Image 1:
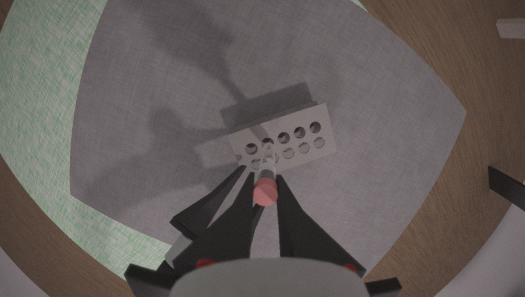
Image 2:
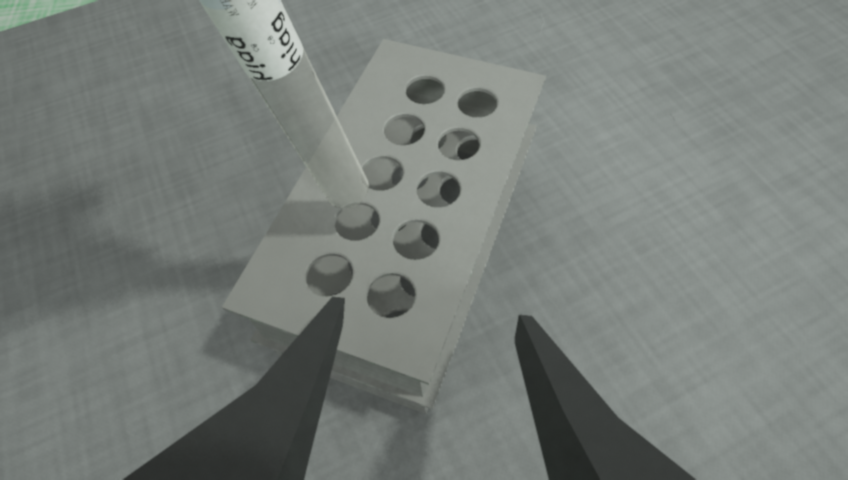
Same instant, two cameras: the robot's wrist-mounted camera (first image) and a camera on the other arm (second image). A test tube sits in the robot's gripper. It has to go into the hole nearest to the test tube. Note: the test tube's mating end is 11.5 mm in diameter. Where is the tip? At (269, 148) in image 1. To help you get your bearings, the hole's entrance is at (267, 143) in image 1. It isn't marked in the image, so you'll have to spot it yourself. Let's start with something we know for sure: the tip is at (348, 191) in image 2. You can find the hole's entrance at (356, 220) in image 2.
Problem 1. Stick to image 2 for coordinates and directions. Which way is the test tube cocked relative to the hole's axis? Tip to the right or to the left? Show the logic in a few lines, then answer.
Tip at (348, 191)
50 mm back along its center line: (269, 50)
If it were straight, that would be at (304, 32)
The difference has a component of 38.4 px to the left
At about 5.52 px/mm, that's 38.4 / 5.52 = 7.0 mm
Its rear end leans asin(7.0 / 50) = 8° that way, so its tip points to the right
So: right
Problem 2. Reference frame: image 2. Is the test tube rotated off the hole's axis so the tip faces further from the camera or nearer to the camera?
further
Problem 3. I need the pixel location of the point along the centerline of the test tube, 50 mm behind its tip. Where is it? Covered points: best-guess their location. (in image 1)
(267, 165)
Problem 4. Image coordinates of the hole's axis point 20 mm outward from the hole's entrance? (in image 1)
(269, 149)
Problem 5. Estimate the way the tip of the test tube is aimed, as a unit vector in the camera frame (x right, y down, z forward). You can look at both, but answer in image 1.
[0.05, -0.27, 0.96]
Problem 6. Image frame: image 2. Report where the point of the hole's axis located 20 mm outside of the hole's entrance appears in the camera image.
(344, 177)
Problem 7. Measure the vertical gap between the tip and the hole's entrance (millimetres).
14.6 mm
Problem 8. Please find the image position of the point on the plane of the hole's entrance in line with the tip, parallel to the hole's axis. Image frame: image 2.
(356, 221)
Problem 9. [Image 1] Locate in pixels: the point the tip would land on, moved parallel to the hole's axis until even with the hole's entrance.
(267, 143)
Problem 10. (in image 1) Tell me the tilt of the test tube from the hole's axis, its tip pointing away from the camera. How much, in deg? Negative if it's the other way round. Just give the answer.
+5
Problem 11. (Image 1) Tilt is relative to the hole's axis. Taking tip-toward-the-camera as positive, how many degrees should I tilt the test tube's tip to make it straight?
5 degrees
